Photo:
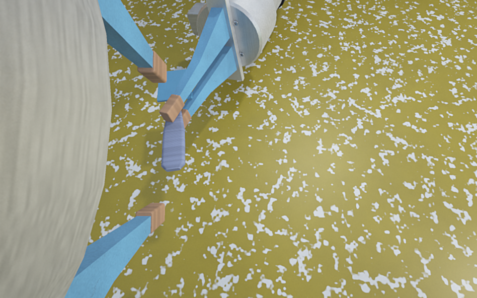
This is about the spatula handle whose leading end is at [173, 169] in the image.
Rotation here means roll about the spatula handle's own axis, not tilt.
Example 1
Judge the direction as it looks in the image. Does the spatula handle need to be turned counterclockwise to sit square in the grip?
Yes
